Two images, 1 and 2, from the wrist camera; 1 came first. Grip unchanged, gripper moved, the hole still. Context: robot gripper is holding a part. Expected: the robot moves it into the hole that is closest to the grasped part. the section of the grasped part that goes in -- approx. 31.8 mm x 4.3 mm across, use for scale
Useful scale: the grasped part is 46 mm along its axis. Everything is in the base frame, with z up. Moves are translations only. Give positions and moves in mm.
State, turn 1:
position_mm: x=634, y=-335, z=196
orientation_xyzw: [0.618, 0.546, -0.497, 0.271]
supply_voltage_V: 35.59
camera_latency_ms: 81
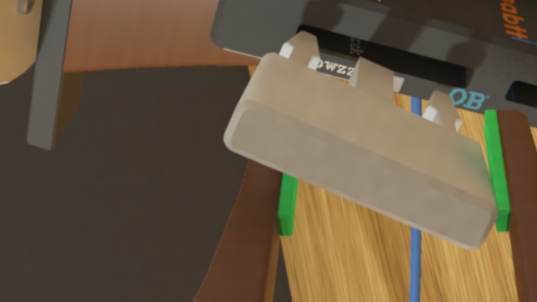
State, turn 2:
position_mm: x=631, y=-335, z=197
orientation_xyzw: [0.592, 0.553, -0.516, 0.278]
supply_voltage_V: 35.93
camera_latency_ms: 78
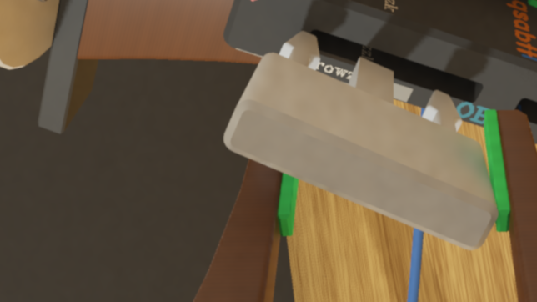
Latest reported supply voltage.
35.93 V
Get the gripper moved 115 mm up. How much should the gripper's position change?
x=0, y=0, z=115
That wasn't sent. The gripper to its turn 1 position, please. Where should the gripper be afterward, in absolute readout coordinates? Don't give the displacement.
x=634, y=-335, z=196
